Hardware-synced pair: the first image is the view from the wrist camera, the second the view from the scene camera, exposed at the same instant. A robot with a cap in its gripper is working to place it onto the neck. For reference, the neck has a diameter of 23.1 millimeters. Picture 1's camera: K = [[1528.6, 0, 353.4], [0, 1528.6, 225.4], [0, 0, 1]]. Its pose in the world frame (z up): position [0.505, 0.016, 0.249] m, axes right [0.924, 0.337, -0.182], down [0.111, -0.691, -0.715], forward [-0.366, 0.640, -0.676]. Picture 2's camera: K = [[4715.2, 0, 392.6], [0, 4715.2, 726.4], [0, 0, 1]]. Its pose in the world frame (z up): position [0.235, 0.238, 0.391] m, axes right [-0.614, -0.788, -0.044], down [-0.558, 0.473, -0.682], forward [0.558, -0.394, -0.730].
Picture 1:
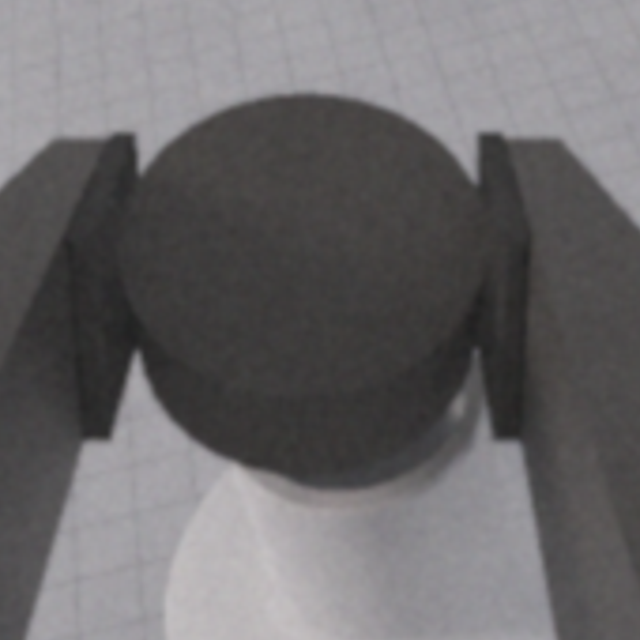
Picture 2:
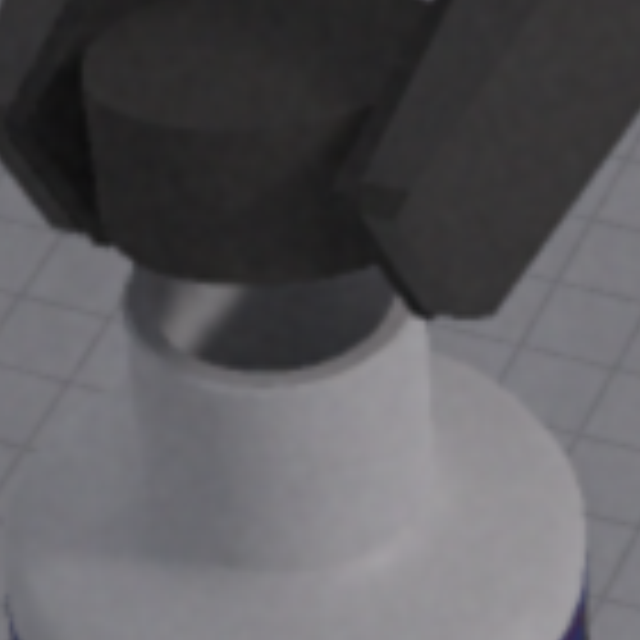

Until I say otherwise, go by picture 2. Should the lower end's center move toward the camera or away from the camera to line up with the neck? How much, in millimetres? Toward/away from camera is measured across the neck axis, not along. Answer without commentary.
1.5 mm away
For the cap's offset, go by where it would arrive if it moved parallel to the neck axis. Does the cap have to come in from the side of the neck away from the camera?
No
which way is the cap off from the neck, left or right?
right
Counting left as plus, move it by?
1.4 mm
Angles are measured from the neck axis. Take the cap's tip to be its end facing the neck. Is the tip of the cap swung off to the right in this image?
Yes.
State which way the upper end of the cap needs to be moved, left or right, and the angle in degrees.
Right, 2 degrees
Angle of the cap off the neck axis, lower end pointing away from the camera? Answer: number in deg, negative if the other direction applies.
-15
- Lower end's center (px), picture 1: (307, 323)
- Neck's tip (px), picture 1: (353, 399)
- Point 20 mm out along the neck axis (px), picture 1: (305, 230)
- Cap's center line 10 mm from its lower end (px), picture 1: (304, 253)
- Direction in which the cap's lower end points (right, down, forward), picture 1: [0.00, 0.58, 0.81]
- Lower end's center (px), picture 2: (284, 204)
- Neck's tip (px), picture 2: (272, 288)
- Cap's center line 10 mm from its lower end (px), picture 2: (270, 81)
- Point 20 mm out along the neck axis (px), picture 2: (255, 83)
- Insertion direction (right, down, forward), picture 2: [0.04, 0.68, 0.73]
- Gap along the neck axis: 9.5 mm
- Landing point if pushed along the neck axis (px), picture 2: (292, 300)
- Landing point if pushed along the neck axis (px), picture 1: (330, 399)
